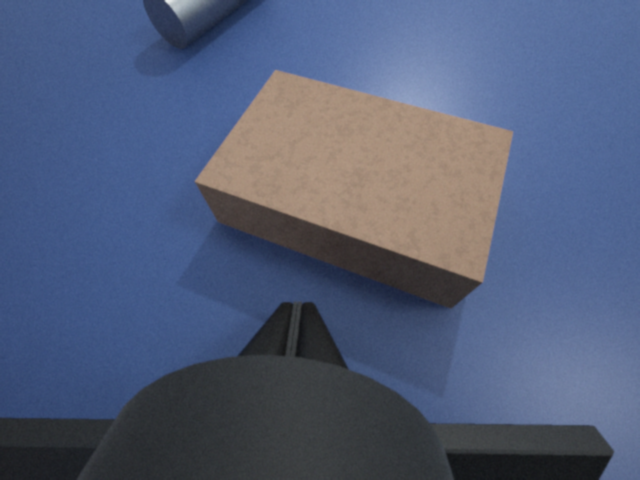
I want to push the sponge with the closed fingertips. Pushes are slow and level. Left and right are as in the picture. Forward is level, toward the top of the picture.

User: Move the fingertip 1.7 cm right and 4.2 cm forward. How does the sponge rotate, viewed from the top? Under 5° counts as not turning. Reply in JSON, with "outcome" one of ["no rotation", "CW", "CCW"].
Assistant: {"outcome": "no rotation"}
